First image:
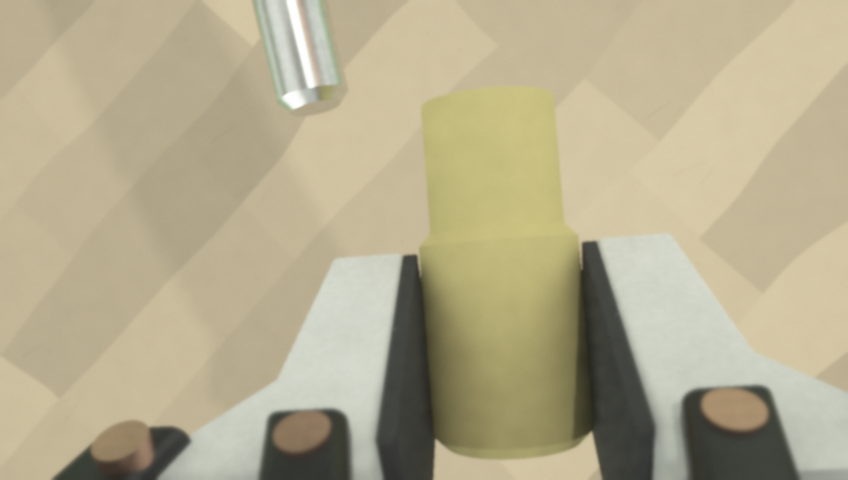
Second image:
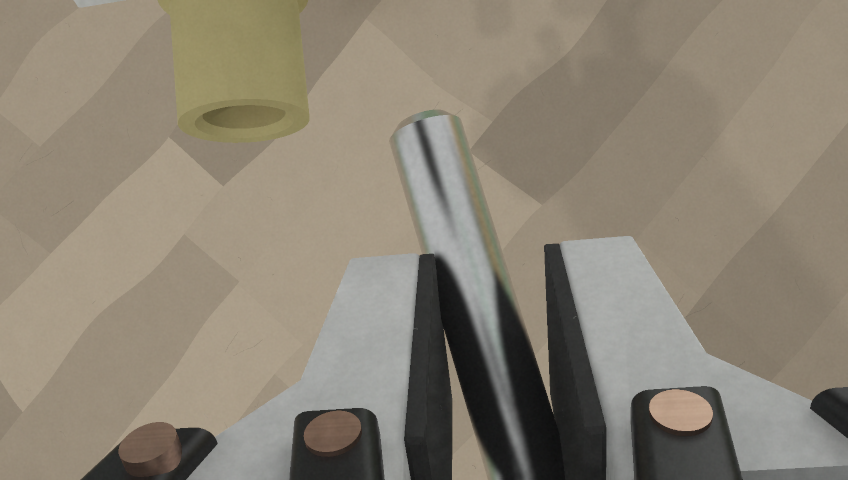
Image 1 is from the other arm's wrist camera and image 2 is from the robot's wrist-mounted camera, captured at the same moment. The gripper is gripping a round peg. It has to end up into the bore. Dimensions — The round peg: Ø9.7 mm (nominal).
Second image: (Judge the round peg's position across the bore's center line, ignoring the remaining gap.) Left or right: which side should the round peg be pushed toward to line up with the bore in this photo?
left
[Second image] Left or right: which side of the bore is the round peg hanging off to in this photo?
right
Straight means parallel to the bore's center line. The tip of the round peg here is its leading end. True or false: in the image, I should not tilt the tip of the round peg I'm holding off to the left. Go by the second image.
True
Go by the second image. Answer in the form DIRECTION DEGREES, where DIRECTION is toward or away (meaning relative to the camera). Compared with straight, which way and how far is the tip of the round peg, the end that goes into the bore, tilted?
away 2.1
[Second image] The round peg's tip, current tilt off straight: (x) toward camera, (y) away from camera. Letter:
y
